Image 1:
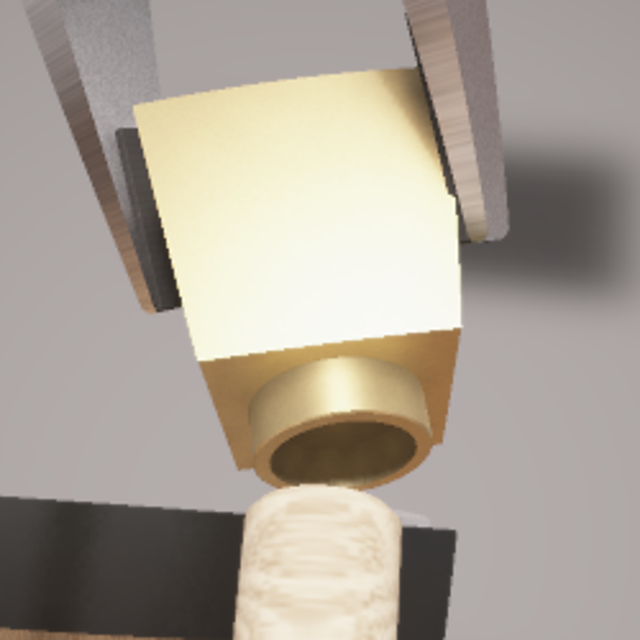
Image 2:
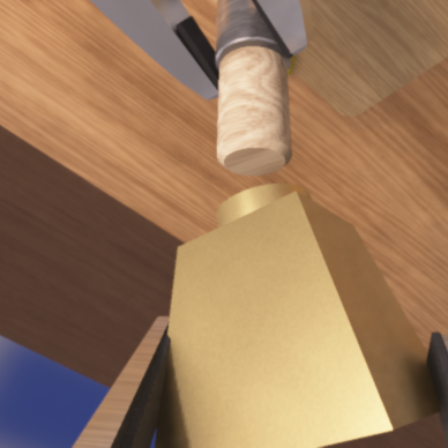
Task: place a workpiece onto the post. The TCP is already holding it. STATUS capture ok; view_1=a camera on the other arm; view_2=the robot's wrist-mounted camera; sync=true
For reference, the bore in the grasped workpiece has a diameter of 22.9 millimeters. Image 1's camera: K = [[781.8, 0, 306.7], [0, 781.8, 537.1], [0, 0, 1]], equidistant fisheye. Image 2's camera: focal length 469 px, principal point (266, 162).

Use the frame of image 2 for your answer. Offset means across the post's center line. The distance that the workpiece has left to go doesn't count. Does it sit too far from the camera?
Yes.
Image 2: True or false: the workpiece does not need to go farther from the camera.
True
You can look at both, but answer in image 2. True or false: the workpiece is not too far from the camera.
False
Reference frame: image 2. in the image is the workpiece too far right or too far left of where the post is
too far right
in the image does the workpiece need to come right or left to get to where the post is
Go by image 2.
left
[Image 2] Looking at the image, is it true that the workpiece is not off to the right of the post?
No
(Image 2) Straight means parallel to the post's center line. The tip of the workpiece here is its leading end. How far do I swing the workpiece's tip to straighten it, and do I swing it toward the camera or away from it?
3.0°, toward the camera
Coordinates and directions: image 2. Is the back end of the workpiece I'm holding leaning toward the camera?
Yes.
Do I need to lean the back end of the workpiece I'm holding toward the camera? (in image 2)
No.
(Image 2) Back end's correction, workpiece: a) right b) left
b
